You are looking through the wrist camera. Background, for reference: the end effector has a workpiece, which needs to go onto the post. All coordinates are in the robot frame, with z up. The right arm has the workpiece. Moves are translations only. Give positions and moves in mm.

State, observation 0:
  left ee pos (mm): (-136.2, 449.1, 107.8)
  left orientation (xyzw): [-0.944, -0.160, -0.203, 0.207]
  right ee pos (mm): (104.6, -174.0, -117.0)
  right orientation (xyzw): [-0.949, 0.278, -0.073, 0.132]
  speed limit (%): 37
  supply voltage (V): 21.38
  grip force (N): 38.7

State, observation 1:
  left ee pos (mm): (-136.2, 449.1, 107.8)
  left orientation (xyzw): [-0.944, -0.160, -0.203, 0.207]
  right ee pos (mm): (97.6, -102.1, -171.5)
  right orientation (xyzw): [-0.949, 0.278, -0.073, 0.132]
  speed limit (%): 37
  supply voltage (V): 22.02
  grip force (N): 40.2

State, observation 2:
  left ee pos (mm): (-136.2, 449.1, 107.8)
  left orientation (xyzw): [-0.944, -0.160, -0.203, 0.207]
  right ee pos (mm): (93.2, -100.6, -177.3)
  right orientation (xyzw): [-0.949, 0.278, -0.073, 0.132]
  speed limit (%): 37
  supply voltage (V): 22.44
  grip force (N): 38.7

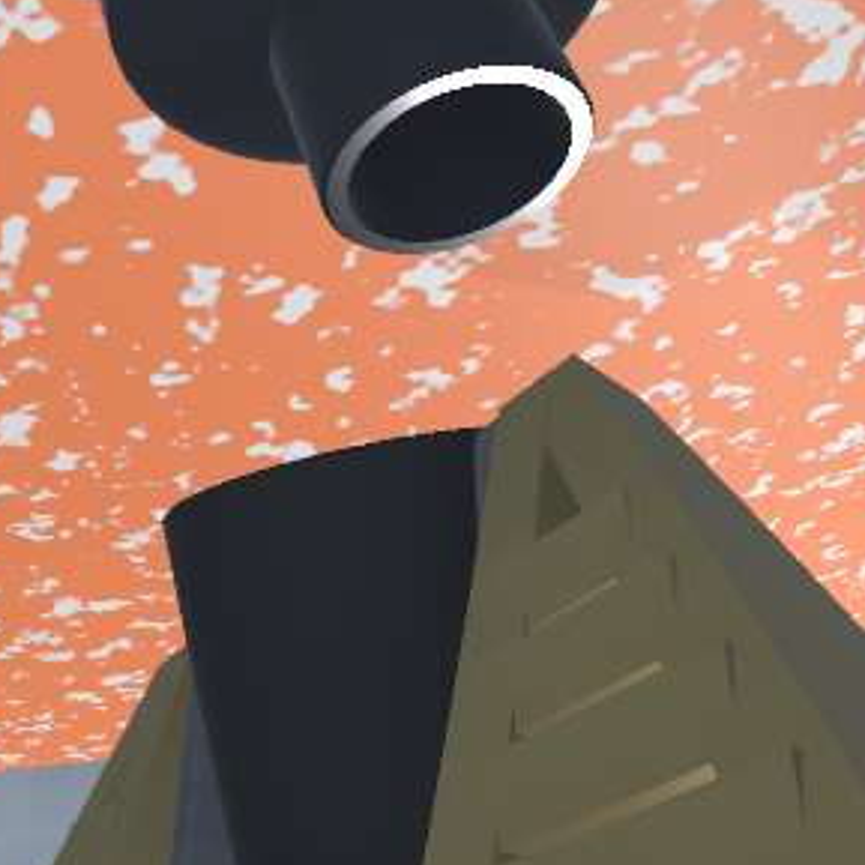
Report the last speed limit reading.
37%
